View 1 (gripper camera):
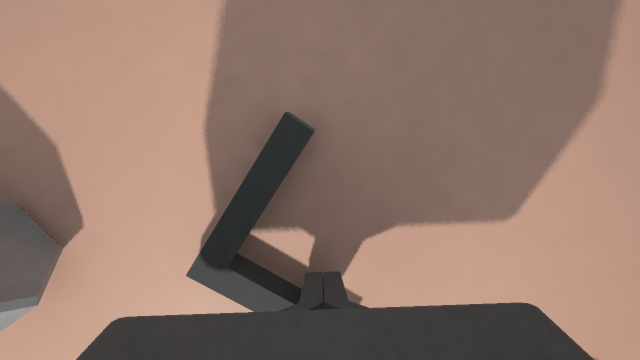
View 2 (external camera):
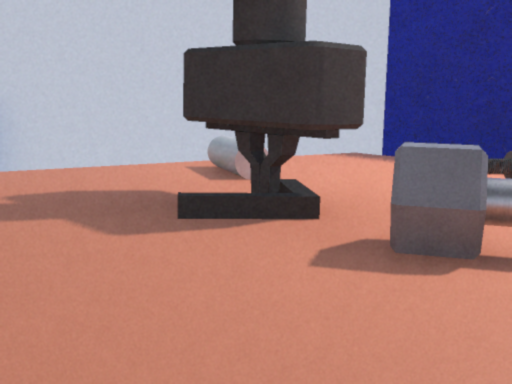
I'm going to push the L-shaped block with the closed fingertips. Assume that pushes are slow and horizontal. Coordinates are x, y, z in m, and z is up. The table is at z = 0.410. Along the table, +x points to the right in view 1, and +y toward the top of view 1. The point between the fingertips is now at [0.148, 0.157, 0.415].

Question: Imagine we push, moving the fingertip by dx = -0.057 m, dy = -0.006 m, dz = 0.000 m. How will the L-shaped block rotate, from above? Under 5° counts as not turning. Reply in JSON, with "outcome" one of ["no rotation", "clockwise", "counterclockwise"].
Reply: {"outcome": "clockwise"}

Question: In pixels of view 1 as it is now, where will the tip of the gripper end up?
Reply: [212, 292]

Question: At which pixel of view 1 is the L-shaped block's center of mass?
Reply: [267, 251]

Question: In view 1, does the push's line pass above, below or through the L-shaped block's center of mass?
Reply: Below it

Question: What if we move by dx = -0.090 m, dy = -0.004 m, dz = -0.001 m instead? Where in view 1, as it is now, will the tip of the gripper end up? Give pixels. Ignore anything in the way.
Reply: [149, 288]
